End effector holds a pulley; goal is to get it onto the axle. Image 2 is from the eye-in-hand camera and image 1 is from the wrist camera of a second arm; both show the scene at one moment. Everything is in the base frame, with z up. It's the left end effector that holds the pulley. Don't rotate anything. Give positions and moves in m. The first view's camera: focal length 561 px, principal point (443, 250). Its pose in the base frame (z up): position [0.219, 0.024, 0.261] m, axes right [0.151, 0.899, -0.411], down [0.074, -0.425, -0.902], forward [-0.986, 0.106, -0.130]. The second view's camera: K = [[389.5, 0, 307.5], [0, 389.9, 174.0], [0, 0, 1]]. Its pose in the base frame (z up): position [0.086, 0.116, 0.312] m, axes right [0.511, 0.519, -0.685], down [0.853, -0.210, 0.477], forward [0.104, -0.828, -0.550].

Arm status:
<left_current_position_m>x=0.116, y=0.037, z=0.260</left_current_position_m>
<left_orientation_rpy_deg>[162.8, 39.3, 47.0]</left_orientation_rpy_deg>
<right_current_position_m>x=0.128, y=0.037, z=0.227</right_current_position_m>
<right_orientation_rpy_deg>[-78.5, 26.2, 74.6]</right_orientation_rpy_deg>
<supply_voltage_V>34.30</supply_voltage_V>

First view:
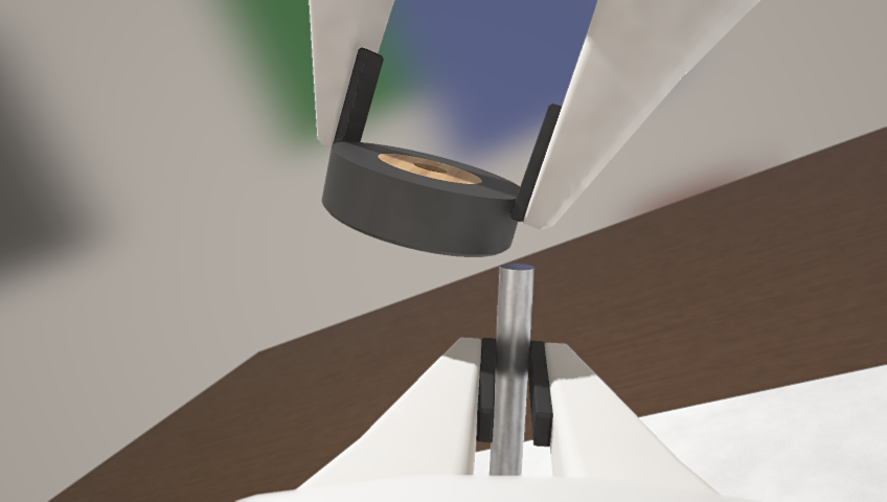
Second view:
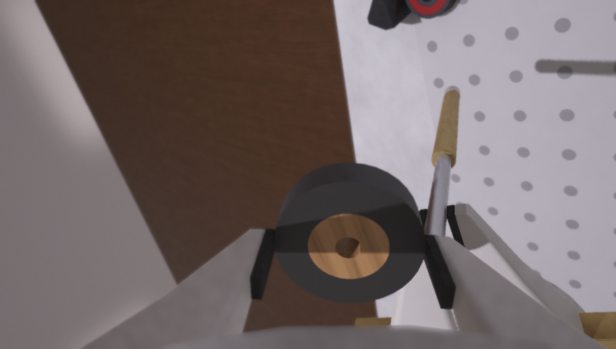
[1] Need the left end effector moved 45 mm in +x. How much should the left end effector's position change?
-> x=0.045, y=0.000, z=0.000

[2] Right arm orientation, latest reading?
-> [-78.5, 26.2, 74.6]

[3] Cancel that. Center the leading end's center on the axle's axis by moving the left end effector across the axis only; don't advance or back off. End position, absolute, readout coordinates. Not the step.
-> x=0.133, y=0.050, z=0.252
